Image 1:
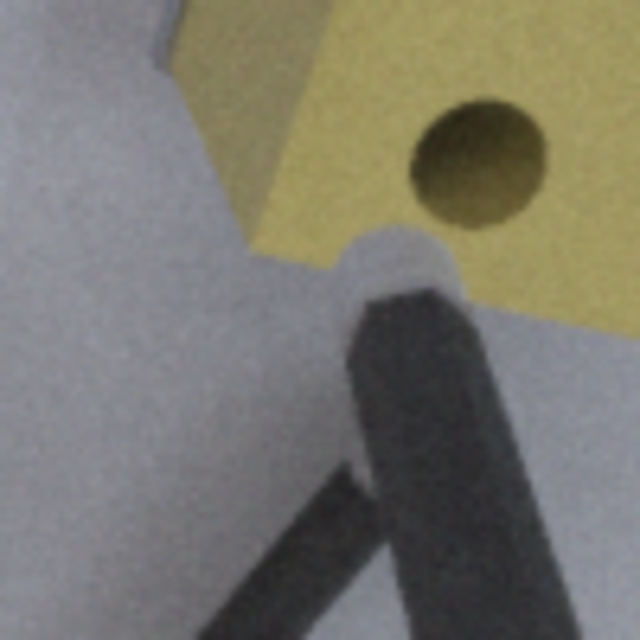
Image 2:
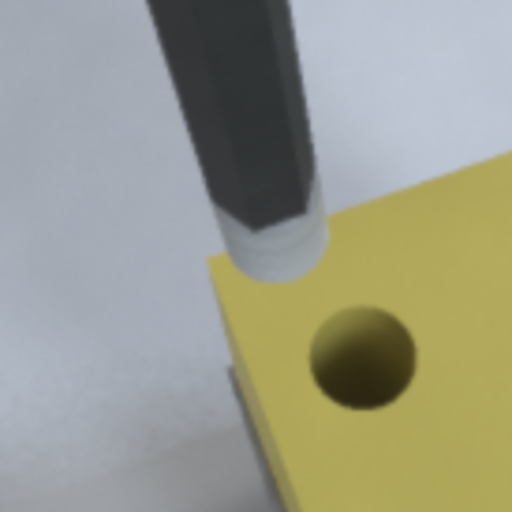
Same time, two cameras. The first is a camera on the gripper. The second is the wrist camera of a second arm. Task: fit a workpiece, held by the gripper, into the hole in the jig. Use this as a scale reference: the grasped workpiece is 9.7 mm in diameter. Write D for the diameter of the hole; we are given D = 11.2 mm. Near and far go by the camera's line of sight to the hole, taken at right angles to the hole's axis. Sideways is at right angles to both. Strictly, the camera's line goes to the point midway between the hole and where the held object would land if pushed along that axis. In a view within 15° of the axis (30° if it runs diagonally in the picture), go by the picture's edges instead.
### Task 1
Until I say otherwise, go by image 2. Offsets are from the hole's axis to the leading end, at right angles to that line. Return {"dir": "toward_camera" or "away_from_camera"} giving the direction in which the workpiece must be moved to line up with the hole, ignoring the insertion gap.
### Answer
{"dir": "toward_camera"}
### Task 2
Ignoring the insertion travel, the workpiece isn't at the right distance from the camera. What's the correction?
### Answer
Bring it closer to the camera.
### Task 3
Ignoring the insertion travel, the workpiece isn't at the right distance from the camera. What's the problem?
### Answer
It's too far from the camera.
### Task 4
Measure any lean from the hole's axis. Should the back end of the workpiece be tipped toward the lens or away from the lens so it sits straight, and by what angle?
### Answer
Toward the lens, 5°
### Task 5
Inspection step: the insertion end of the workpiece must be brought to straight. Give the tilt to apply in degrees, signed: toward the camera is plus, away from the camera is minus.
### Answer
-5°
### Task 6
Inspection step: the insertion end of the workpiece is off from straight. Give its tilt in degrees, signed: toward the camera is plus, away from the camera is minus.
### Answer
5°
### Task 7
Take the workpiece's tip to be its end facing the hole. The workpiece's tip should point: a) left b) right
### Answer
a
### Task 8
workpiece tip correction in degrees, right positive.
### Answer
-3
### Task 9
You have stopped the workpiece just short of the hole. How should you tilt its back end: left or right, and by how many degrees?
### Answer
Right, 3°
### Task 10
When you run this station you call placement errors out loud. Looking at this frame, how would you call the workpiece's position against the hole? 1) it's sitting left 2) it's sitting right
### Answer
1
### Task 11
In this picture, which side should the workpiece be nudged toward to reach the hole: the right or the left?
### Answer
It should be nudged toward the right.
